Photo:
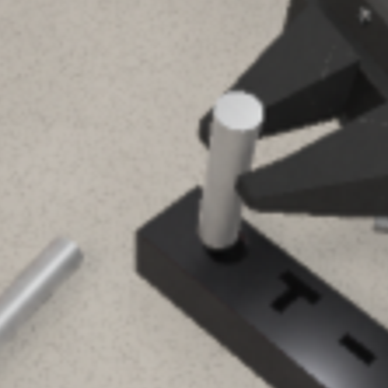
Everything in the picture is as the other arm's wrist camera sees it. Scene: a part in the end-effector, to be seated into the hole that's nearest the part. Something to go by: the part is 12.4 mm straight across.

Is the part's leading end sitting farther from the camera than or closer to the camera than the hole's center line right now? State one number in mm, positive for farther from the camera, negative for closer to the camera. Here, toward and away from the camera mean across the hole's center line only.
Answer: -2.4
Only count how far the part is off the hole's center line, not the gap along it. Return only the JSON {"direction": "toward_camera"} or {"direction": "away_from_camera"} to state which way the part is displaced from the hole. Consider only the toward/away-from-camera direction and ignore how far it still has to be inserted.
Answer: {"direction": "toward_camera"}
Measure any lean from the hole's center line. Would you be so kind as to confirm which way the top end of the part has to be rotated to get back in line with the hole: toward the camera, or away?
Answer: Away
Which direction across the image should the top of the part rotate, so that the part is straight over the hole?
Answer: Left
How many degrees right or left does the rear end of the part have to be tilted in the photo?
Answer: 2° left.
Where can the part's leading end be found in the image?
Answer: (218, 230)
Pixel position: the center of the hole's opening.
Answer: (226, 246)
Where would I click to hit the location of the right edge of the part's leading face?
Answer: (237, 233)
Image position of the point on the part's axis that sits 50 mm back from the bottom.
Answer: (235, 128)
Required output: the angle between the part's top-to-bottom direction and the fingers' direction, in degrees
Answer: 92°
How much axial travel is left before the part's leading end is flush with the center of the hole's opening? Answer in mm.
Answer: 10.3 mm
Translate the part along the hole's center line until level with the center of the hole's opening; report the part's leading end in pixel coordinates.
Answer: (215, 250)
